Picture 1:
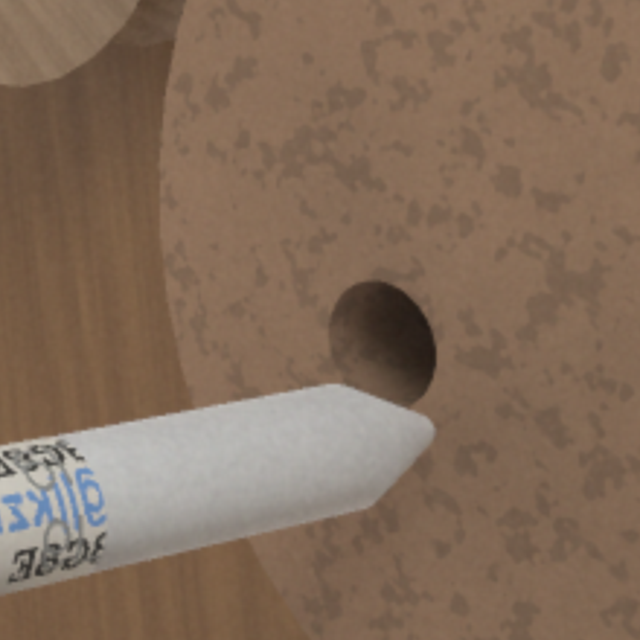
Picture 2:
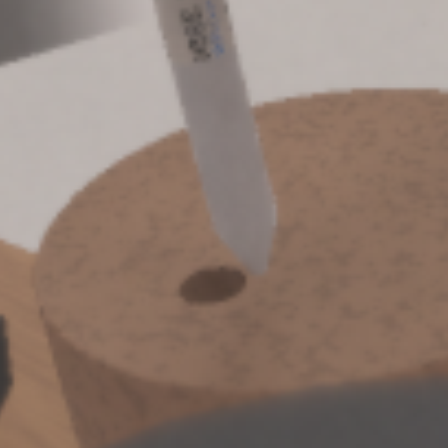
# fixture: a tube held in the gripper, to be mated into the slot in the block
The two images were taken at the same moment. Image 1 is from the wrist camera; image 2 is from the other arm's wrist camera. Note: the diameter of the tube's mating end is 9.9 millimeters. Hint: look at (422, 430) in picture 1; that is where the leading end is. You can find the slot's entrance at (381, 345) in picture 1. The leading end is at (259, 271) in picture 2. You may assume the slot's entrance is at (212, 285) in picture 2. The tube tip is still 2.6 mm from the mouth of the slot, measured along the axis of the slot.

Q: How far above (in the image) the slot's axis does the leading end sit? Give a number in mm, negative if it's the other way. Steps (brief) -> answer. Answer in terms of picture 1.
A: Leading end at (422, 430), slot at (381, 345)
Gap along the axis ≈ 2.6 mm
Pushed straight in, it lands at (443, 423)
Its miss has a component of 93.0 px down in the image
Scale that way ≈ 12.52 px/mm
Offset = 93.0 / 12.52 = 7.4 mm
So: -7.4

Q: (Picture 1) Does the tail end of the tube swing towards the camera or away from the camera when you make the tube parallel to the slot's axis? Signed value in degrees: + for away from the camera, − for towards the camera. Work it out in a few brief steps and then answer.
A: If it were straight, the tube would be seen about 41° from end-on
It's seen about 43° from end-on
Its tail end leans 43 - 41 = 2° away from the camera, so its leading end points towards the camera
So: -2

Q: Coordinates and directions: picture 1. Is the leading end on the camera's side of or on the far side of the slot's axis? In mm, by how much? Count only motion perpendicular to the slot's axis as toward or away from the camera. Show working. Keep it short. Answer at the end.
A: Picture 1: leading end at (422, 430), slot at (381, 345)
Picture 2: leading end at (259, 271), slot at (212, 285)
Let g be the gap along the axis, d the offset away from picture 1's camera, and s the offset downward in picture 1
s ≈ 7.4 mm
In picture 1 it looks -1.0 mm out along the axis: 0.66 g + 0.75 d - 0.02 s = -1.0
In picture 2 it looks 0.6 mm out along the axis: 0.86 g - 0.33 d - 0.38 s = 0.6
Solving: g = 2.6 mm, d = -3.5 mm
So: Camera's side, 3.5 mm
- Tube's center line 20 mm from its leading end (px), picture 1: (235, 469)
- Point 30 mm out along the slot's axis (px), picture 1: (112, 418)
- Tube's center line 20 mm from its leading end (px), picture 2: (228, 154)
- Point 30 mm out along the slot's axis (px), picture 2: (176, 109)
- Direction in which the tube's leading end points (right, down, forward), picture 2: [0.16, 0.90, 0.41]
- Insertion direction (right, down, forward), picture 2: [0.09, 0.90, 0.42]
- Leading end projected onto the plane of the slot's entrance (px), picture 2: (262, 286)

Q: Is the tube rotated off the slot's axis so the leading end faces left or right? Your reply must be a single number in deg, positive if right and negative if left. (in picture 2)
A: 4

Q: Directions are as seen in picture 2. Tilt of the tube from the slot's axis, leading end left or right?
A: Right
